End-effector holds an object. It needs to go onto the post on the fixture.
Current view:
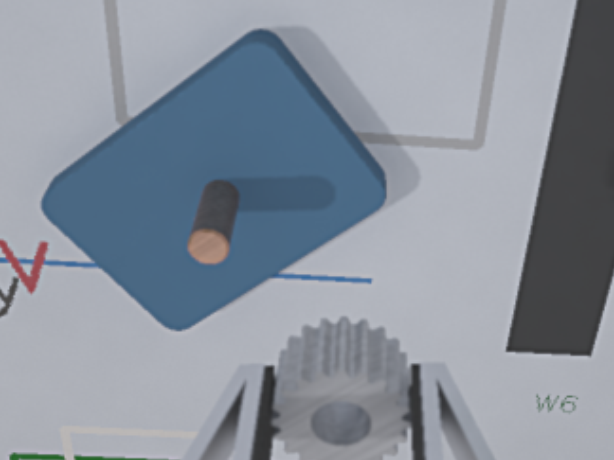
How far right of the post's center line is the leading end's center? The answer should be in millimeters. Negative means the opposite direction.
+29.5

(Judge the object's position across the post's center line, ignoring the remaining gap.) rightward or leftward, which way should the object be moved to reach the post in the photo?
leftward
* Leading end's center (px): [343, 368]
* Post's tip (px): [208, 248]
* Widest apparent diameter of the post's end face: 37 px
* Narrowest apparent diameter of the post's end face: 30 px
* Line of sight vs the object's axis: 40°
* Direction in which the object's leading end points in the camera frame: [-0.01, -0.61, 0.79]
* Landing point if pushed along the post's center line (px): [347, 250]
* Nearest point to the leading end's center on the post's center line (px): [178, 366]
